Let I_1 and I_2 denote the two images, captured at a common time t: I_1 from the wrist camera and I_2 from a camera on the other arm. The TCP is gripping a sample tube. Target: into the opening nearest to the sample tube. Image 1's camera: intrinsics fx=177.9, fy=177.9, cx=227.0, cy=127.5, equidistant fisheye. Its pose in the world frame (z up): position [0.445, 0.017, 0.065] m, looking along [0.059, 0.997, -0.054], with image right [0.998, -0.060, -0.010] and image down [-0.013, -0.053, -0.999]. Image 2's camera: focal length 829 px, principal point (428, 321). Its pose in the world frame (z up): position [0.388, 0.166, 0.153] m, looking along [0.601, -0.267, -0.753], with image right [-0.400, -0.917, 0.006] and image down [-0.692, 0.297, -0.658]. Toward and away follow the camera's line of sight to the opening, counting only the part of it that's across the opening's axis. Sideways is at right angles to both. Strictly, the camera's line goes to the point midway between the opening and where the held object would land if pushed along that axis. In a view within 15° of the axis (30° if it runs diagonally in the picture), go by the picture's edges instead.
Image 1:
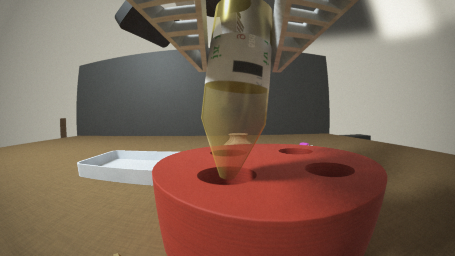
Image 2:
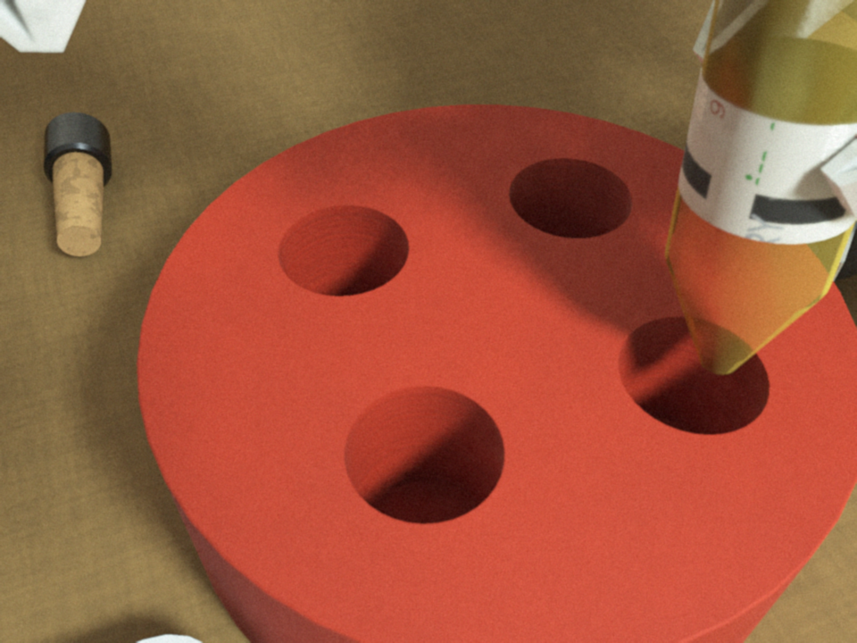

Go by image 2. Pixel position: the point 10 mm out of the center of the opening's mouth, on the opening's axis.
(708, 334)
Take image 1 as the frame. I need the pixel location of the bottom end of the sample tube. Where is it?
(227, 176)
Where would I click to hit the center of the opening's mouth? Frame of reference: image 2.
(693, 372)
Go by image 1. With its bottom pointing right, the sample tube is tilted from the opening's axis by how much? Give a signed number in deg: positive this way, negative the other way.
-6.4
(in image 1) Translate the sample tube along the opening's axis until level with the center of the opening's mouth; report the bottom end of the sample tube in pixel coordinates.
(227, 178)
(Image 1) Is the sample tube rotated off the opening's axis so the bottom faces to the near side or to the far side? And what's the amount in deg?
0.2° to the near side
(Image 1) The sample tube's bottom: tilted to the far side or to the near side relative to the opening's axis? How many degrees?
0.2° to the near side
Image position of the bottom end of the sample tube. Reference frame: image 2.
(717, 361)
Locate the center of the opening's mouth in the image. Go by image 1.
(226, 174)
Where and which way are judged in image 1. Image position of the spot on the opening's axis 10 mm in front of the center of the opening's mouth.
(226, 151)
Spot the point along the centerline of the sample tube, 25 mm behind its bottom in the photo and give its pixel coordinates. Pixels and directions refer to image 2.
(751, 245)
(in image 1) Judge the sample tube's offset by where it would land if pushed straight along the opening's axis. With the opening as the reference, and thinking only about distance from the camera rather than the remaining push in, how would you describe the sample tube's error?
Closer to the camera than the target
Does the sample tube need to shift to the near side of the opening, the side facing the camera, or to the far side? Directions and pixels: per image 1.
far
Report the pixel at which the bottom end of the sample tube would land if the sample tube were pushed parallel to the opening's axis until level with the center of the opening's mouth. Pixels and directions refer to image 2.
(717, 363)
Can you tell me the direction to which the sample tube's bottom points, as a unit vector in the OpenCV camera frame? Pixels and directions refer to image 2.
[0.04, 0.73, 0.68]
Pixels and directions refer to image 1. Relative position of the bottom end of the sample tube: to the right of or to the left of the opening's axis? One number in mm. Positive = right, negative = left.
0.3
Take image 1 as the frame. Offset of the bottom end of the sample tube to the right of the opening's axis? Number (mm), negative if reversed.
0.3
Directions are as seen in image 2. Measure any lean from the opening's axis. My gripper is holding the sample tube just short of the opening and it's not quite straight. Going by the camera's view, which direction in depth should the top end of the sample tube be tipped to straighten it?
Toward the camera
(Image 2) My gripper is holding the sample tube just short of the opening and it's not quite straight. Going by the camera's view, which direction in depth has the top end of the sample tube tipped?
Away from the camera
